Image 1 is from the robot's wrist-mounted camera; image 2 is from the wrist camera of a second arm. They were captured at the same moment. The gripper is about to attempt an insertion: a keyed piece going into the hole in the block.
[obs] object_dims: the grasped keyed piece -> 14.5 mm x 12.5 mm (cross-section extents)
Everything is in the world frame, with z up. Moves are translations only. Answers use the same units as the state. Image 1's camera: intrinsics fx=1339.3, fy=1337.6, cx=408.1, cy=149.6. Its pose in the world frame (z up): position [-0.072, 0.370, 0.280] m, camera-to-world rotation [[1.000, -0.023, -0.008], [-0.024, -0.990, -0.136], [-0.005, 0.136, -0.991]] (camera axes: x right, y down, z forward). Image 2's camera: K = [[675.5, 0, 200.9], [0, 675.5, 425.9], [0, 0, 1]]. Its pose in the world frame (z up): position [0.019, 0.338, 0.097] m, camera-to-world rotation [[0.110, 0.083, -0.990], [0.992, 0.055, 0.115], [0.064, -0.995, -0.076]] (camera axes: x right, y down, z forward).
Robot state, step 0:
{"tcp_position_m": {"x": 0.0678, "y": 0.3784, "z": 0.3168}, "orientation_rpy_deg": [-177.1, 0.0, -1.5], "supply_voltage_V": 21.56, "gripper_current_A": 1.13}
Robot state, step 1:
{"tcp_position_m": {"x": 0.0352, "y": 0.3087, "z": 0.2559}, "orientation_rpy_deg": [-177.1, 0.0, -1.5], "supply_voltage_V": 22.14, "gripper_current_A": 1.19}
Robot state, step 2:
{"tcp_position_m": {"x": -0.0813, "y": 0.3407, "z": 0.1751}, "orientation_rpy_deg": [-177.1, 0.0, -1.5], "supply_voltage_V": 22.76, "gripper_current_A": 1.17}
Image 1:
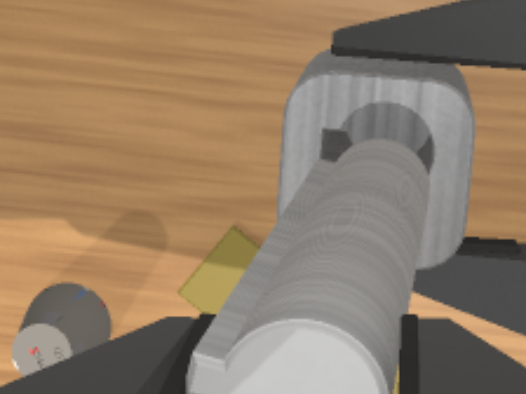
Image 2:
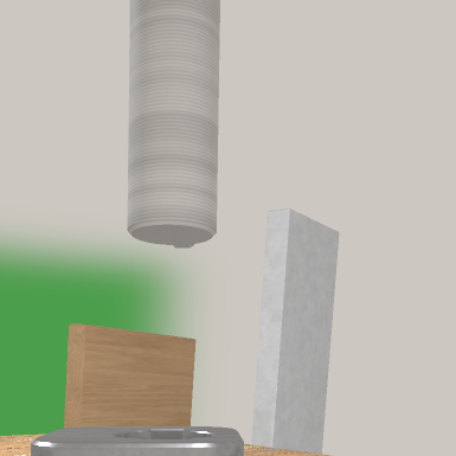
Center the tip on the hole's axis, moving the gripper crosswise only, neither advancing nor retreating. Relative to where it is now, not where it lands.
{"x": -0.0001, "y": -0.0013, "z": -0.0001}

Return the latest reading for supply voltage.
22.76 V
